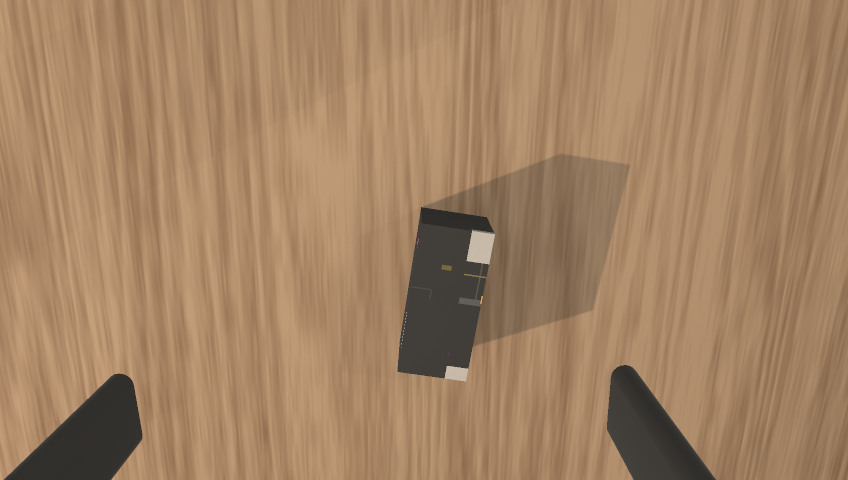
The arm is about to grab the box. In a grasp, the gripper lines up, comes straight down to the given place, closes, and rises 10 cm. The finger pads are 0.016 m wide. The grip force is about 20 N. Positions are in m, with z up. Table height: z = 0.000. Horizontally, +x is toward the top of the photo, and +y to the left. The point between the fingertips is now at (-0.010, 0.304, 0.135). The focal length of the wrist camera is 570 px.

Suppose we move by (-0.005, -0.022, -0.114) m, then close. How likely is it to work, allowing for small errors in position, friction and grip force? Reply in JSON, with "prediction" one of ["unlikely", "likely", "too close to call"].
{"prediction": "likely"}
